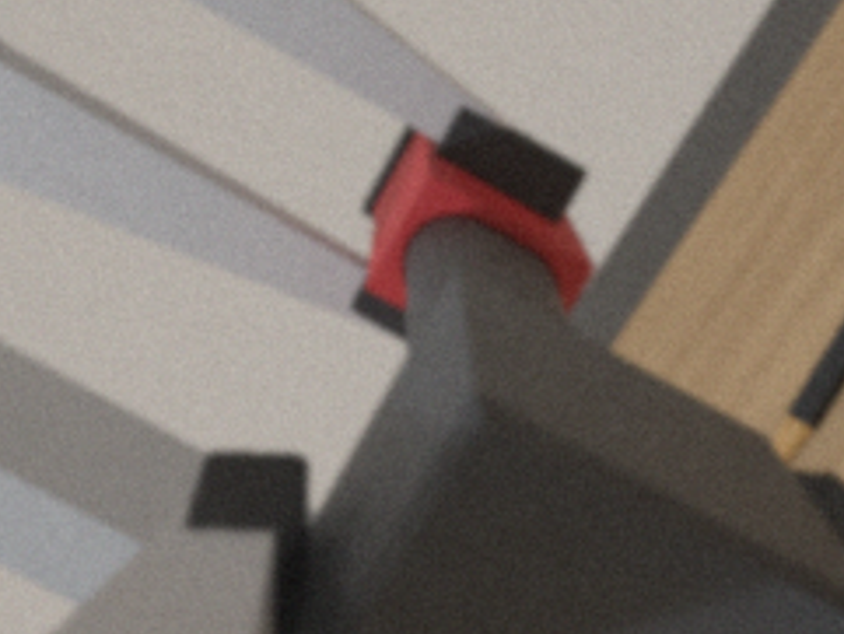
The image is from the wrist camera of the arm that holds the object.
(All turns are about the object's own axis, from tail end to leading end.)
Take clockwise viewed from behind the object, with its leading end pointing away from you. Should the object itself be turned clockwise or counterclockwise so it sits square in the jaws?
Counterclockwise
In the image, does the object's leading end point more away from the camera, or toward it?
Away
